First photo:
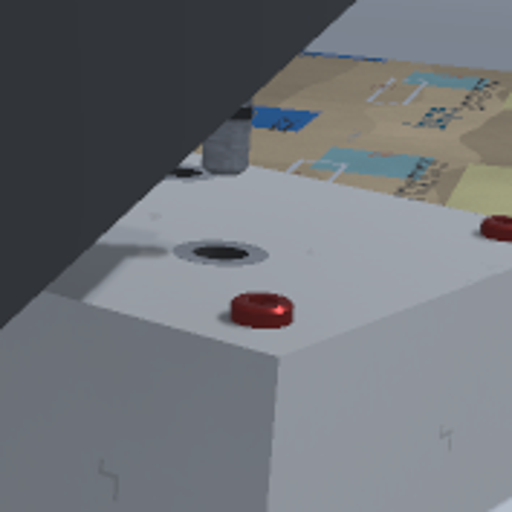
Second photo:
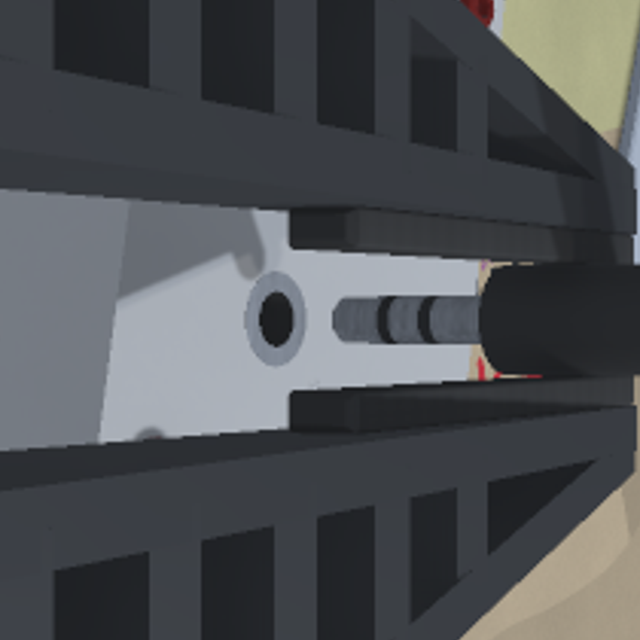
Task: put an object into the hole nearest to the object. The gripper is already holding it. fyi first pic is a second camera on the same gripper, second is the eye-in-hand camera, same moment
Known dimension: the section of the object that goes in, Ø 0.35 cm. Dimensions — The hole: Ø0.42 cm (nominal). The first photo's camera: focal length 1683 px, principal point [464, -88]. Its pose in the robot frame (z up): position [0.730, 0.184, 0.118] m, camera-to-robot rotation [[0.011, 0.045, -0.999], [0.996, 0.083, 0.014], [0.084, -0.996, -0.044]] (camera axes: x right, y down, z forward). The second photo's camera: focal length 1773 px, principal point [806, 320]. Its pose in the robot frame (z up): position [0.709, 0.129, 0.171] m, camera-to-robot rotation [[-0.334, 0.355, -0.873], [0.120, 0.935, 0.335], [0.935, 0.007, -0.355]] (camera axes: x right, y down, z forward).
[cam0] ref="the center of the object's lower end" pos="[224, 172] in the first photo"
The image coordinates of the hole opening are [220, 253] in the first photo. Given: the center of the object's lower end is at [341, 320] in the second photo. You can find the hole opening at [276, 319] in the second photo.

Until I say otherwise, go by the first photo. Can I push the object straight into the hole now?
Yes. It's lined up and straight, so slide it straight in.
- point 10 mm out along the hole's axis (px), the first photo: [231, 121]
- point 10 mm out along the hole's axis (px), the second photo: [388, 320]
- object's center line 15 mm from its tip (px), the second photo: [518, 320]
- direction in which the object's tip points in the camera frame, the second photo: [-0.94, 0.00, 0.34]
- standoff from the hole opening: 6 mm
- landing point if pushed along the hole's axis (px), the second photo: [272, 319]
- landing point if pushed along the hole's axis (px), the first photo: [217, 254]
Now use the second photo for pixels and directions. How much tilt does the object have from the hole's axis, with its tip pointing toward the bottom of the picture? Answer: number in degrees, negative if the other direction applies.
0
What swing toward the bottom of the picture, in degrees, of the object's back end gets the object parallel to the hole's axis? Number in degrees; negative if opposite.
0
